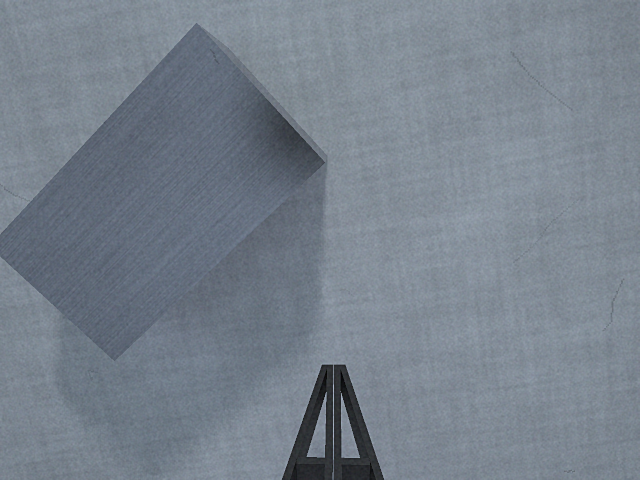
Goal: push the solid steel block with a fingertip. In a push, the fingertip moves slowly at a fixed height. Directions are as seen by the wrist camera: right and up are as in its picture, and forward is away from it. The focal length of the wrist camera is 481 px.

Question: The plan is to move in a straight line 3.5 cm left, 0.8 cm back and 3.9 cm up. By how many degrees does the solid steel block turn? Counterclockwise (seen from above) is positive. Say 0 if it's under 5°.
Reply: 0

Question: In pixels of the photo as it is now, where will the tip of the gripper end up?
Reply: (184, 219)
